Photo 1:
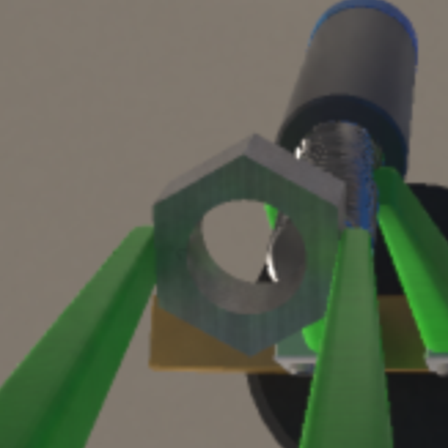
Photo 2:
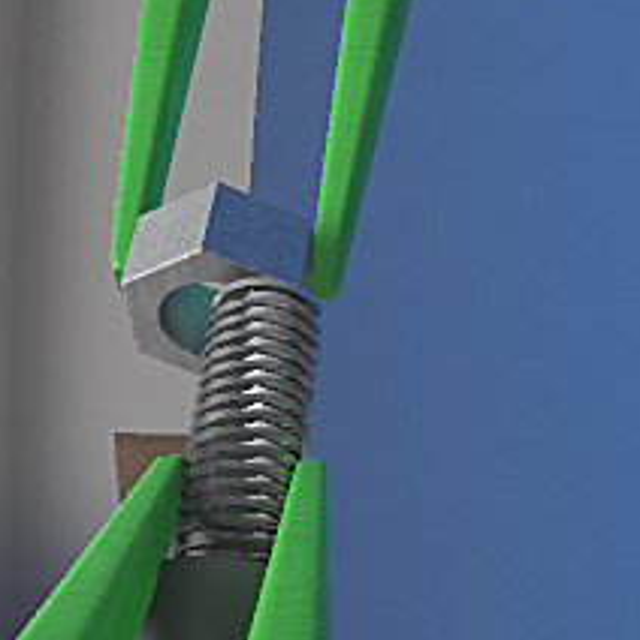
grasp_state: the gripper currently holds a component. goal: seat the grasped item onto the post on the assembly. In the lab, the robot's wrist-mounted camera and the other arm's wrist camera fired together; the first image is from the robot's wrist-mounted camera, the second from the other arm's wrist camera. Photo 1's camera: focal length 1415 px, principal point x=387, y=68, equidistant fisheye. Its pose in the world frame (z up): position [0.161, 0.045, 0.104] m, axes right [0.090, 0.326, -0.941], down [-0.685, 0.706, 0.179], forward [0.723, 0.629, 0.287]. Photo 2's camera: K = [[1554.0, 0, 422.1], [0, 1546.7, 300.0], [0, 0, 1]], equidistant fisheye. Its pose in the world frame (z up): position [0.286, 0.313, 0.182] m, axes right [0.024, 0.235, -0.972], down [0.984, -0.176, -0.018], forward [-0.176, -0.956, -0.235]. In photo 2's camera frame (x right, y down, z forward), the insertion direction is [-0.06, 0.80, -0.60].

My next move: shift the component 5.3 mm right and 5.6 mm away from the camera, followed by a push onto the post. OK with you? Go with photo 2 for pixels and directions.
No. That move goes the wrong way. Swing the component's rear end 5.8° towards the camera, pivoting on its leading end. Shift the component 5.3 mm right and 5.6 mm towards the camera. Then guide it straight on.
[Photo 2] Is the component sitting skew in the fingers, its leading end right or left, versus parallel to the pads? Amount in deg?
left, 0.6°
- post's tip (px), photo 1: x=318, y=260
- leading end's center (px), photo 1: x=258, y=229
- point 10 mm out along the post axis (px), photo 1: x=310, y=299
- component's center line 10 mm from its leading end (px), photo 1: x=246, y=257
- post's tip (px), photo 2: x=268, y=309
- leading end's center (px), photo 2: x=215, y=322
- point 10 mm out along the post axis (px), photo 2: x=279, y=235
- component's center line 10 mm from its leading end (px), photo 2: x=230, y=256
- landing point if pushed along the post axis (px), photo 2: x=213, y=332
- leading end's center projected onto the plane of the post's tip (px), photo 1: x=259, y=225
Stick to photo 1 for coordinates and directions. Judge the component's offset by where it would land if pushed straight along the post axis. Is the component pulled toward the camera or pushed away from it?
pulled
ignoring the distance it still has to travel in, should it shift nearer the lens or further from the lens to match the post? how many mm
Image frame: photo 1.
further from the lens, 2.4 mm
